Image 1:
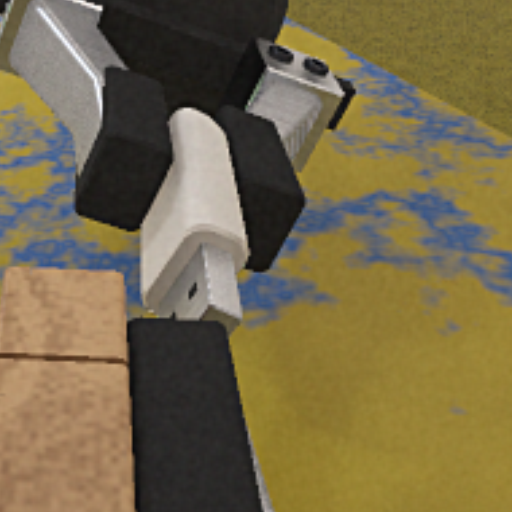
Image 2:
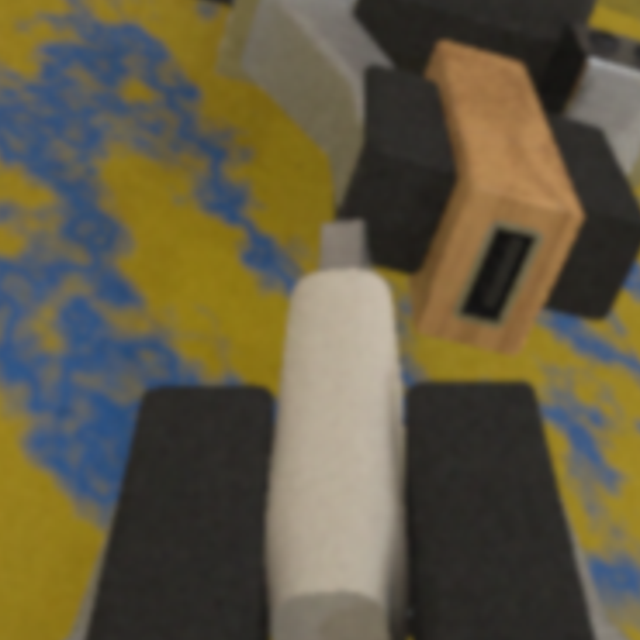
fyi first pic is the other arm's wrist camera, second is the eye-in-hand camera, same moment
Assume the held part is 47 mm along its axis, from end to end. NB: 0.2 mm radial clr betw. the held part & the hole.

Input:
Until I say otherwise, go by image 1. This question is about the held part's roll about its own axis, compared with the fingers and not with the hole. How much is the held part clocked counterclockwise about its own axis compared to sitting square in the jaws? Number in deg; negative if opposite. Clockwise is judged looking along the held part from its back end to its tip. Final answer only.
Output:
6
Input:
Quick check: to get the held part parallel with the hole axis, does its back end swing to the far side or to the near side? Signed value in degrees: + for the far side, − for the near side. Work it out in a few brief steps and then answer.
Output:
Tip at [201, 346]
30 mm back along its center line: [186, 199]
If it were straight, that would be at [178, 200]
The difference has a component of 0.8 px to the near side
At about 5.53 px/mm, that's 0.8 / 5.53 = 0.1 mm
Its back end leans asin(0.1 / 30) = 0° that way
So: 0
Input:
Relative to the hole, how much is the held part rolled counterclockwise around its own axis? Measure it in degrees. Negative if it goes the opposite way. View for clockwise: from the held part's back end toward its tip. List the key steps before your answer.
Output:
Across its tip, its midline runs from [185, 339] to [218, 353]
Matched to the hole, that would run from [182, 345] to [220, 347]
So it's rolled about 24° counterclockwise
So: 24
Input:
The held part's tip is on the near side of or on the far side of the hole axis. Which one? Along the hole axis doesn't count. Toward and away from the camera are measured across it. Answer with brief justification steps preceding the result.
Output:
Image 1: tip at [201, 346], hole at [61, 339]
Image 2: tip at [349, 268], hole at [497, 275]
Let g be the gap along the axis, d the offset away from image 1's camera, and s the offset to the right in image 1
s ≈ 16.3 mm
In image 1 it looks -0.1 mm out along the axis: 0.69 g - 0.72 d + 0.09 s = -0.1
In image 2 it looks -4.1 mm out along the axis: 0.6 g + 0.63 d - 0.5 s = -4.1
Solving: g = 2.2 mm, d = 4.3 mm
So: far side
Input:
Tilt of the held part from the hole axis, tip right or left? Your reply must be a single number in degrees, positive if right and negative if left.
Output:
-2
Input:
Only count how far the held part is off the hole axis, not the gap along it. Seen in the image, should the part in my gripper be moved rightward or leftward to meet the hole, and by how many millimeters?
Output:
Leftward, 16.3 mm
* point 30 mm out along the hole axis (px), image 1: [68, 191]
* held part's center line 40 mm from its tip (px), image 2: [338, 581]
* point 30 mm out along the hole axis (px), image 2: [547, 483]
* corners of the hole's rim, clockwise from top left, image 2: [496, 225], [537, 236], [497, 323], [458, 313]
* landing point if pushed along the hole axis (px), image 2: [348, 256]
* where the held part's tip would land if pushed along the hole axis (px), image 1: [204, 360]
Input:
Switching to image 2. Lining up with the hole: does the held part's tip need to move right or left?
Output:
right
